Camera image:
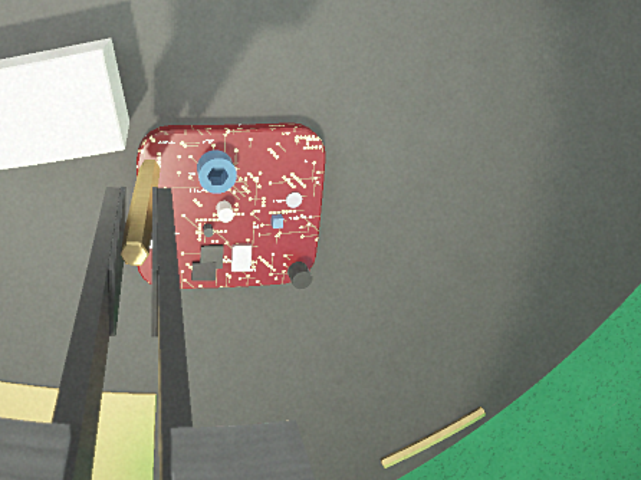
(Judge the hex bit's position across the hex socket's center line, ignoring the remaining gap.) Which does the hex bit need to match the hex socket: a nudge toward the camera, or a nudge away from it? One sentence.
It needs a nudge away from the camera.
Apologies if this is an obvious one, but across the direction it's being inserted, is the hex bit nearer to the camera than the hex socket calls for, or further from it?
nearer
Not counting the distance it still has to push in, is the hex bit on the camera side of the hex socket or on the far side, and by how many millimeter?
On the camera side, 6.7 mm.
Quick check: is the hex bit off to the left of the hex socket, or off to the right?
It's off to the left.
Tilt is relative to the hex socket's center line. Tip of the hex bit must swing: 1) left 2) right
1
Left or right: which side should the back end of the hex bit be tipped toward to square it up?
Right
